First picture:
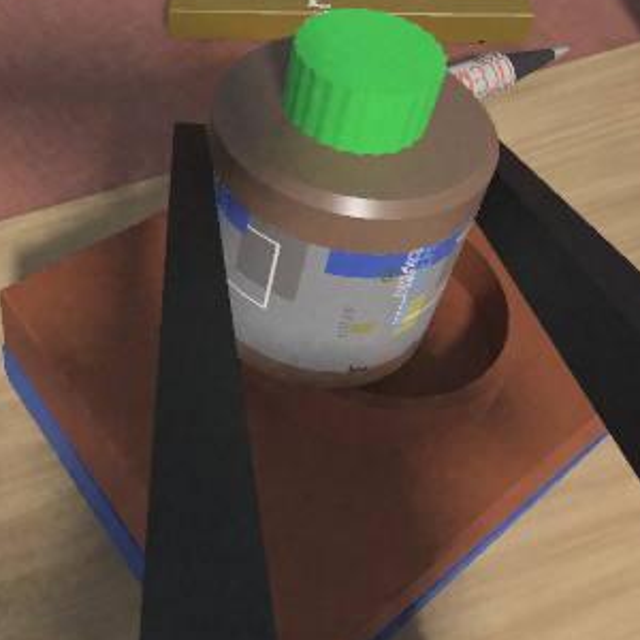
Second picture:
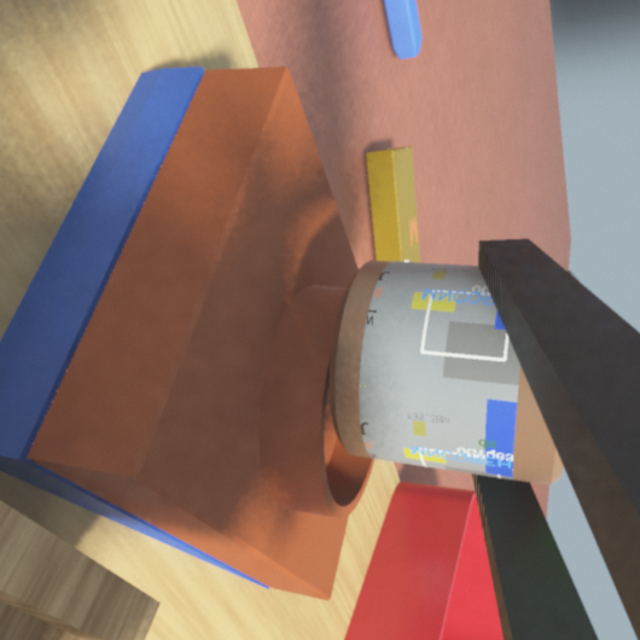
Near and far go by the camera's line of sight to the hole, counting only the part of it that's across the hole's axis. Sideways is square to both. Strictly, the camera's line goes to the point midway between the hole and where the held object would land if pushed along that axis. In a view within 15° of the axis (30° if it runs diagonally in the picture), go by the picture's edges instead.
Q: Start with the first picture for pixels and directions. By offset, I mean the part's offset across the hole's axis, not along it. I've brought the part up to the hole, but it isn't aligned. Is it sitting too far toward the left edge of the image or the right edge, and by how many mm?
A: The left edge, 13 mm

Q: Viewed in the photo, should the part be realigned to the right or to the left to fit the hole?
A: Right

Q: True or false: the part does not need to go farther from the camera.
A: False

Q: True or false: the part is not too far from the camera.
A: True

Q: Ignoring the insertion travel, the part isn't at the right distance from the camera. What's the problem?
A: It's too close to the camera.
